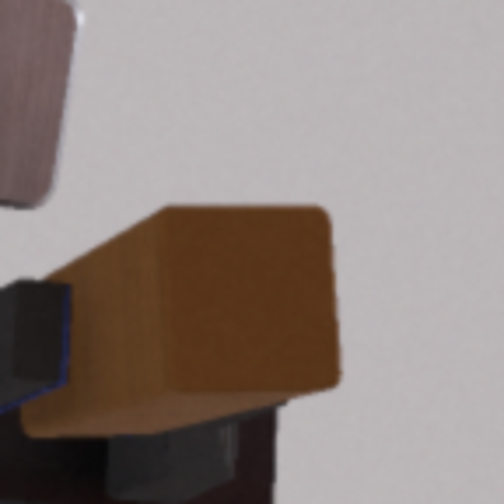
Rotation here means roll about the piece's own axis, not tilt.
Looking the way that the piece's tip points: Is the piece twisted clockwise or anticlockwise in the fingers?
clockwise
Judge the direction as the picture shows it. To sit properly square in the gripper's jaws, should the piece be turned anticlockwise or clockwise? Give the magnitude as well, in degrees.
clockwise, 7°
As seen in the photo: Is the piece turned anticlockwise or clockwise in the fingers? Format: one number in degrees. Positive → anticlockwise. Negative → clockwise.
7
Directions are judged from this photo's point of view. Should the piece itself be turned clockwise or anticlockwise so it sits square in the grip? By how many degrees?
clockwise, 7°
